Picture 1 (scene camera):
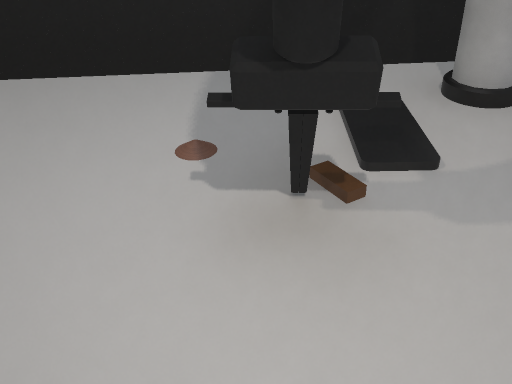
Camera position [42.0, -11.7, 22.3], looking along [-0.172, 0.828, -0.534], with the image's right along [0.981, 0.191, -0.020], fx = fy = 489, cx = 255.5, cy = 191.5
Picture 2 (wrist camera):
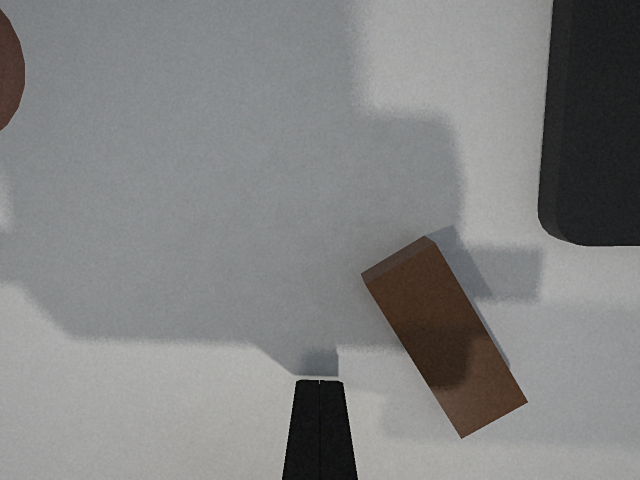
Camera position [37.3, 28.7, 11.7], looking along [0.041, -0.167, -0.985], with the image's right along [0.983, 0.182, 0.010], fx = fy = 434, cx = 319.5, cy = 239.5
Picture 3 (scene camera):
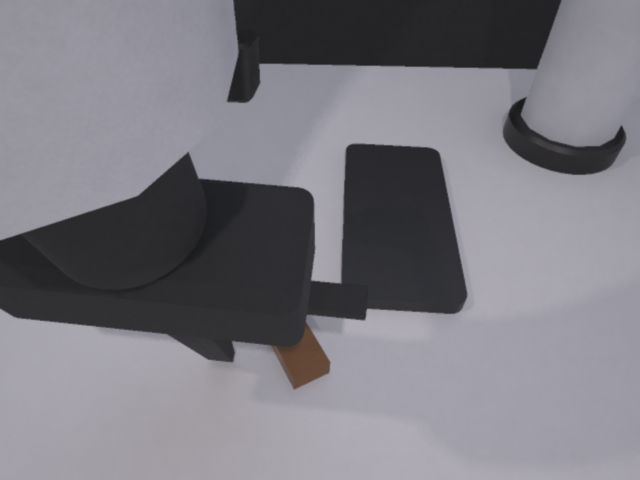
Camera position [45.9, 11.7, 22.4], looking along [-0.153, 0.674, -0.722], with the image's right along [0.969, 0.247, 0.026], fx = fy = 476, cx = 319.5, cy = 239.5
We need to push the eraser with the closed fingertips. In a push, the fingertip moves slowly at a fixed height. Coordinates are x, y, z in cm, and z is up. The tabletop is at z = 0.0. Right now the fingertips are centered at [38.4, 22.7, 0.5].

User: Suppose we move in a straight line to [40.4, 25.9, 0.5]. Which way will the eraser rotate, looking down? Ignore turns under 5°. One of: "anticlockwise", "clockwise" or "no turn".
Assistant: clockwise
